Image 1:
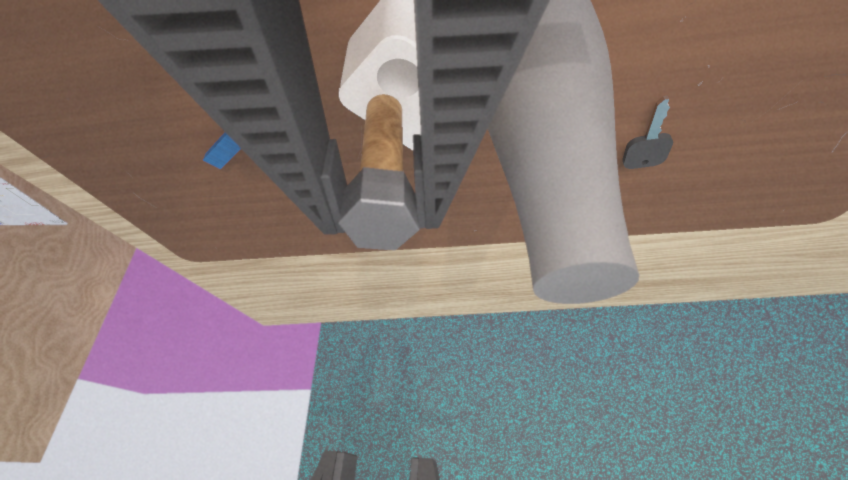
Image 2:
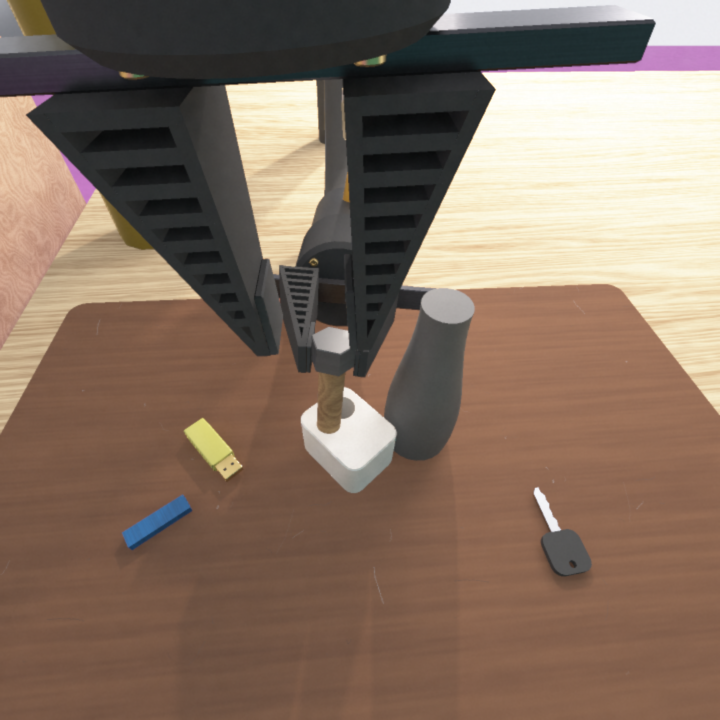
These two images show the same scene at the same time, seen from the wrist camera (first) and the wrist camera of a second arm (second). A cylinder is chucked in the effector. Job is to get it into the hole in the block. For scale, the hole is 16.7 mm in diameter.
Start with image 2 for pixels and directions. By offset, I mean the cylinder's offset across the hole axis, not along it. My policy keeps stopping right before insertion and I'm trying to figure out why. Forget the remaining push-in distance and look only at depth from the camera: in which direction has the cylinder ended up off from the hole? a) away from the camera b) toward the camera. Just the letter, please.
b
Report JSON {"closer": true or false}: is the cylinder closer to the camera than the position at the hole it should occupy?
{"closer": true}
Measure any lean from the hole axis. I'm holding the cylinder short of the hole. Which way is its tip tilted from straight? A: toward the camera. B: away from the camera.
A
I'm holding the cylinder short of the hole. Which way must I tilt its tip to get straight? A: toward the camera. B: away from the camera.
B
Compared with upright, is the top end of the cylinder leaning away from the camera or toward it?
away
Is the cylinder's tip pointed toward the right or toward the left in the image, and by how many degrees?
Toward the left, 4°
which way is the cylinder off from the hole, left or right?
left
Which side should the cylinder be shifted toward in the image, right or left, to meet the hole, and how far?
Right, 8 mm
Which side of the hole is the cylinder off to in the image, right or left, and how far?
Left, 8 mm
